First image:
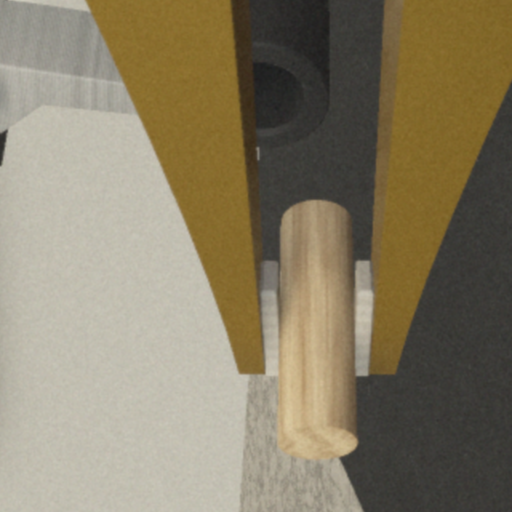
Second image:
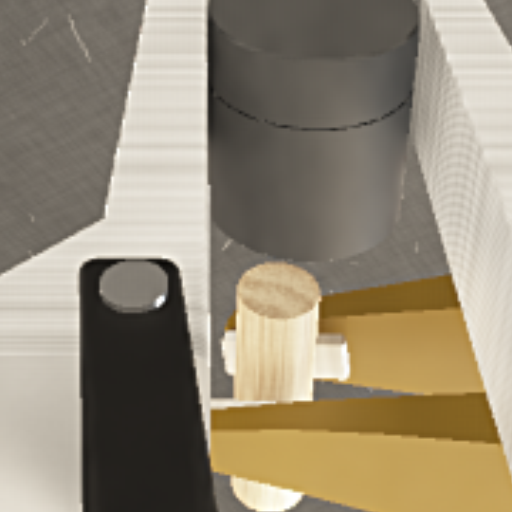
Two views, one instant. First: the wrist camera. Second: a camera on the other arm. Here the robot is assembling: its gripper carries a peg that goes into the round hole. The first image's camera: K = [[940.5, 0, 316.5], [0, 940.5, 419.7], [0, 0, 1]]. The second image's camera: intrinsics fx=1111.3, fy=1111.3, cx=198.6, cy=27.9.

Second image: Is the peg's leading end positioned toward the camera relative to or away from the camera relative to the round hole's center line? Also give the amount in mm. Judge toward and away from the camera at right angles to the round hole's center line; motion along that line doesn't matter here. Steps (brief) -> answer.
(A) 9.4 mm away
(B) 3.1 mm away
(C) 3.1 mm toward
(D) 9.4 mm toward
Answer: The second image: tip at (278, 290), round hole at (302, 200)
The first image: tip at (316, 223), round hole at (260, 100)
Let g be the gap along the axis, d the offset away from the second image's camera, and s the offset to the right in the second image
s ≈ -2.4 mm
In the second image it looks 12.1 mm out along the axis: 0.79 g - 0.61 d - 0.01 s = 12.1
In the first image it looks 9.3 mm across the axis (right is positive): 1.0 d + 0.03 s = 9.3
Solving: g = 22.5 mm, d = 9.4 mm
So: A
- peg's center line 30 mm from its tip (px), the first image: (317, 394)
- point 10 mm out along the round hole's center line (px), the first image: (258, 147)
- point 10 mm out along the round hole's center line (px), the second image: (298, 266)
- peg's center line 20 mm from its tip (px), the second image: (272, 397)
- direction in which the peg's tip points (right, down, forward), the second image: [0.01, -0.87, -0.49]
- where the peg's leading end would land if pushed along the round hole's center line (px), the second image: (284, 152)
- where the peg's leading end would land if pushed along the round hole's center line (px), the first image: (316, 115)
